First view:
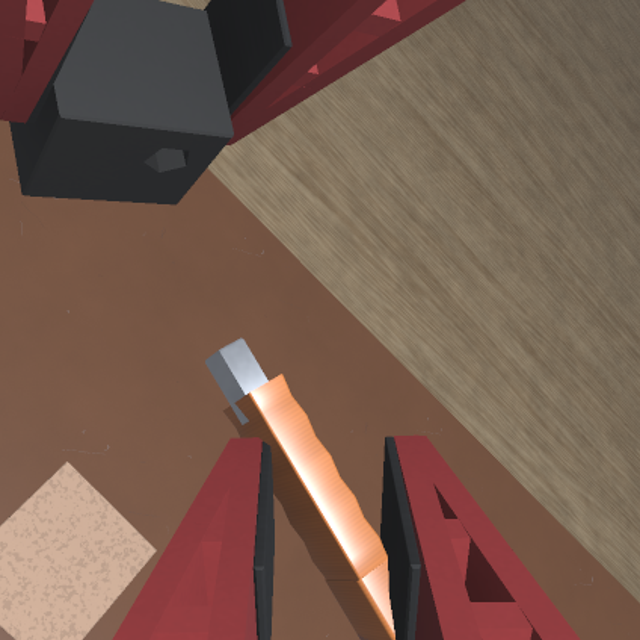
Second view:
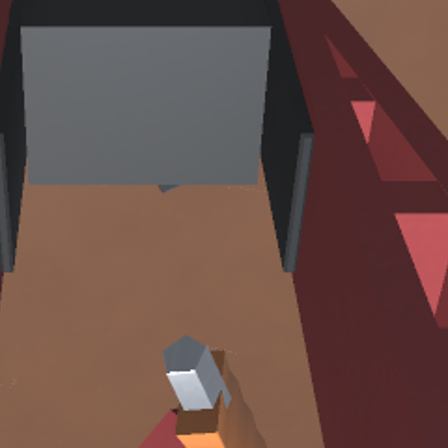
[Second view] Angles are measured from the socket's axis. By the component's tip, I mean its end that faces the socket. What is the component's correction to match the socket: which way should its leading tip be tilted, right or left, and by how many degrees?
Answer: Right, 21 degrees

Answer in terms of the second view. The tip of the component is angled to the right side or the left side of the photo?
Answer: It is angled to the left side.

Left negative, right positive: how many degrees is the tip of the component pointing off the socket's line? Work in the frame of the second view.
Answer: -21°

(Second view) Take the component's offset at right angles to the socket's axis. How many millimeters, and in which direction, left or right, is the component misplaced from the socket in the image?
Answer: 0.8 mm, right

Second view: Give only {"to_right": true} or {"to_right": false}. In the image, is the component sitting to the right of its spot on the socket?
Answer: {"to_right": true}

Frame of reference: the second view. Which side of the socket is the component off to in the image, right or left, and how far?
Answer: Right, 0.8 mm

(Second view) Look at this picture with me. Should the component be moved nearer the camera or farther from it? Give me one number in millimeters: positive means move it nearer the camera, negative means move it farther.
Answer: -3.9 mm

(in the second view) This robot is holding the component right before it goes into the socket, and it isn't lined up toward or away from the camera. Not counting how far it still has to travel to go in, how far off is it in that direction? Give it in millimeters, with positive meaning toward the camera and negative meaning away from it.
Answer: +3.9 mm

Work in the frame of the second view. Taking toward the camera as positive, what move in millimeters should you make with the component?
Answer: -3.9 mm
